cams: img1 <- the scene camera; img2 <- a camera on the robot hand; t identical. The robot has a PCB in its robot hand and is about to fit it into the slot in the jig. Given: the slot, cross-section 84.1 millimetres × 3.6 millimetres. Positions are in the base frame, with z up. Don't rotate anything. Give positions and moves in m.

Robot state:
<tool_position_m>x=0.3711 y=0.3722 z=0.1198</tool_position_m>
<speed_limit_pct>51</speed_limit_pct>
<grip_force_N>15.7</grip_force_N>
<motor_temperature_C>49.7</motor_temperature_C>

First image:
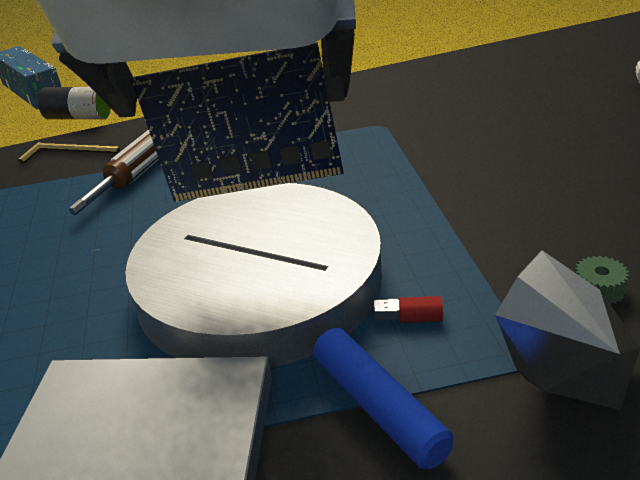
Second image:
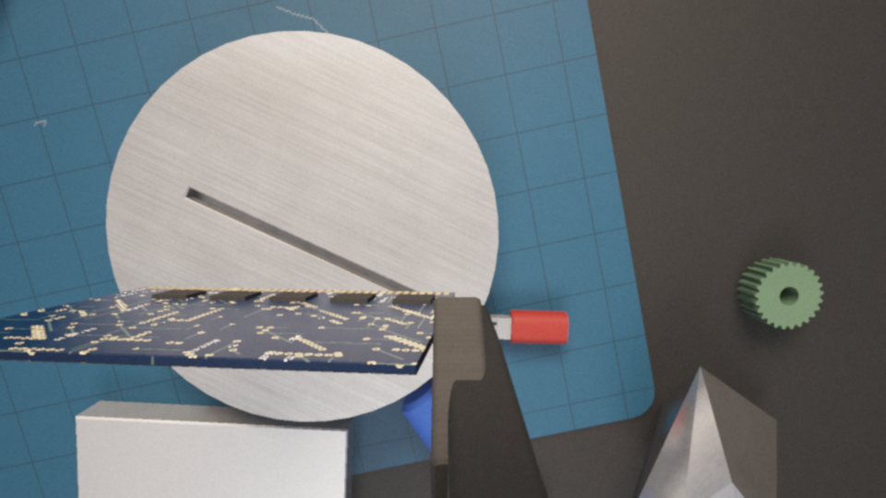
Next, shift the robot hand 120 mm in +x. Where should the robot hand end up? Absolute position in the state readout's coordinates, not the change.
x=0.4911 y=0.3722 z=0.1198
